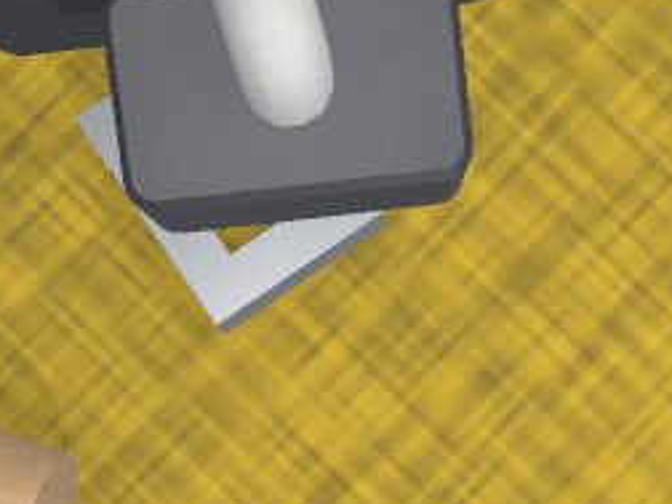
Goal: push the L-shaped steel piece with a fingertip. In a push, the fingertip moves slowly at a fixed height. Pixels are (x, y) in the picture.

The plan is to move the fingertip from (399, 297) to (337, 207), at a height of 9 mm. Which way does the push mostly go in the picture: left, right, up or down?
up

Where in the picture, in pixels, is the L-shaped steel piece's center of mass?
(222, 224)

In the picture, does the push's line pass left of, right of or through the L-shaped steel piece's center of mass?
Right of it

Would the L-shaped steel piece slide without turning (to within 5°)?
No.
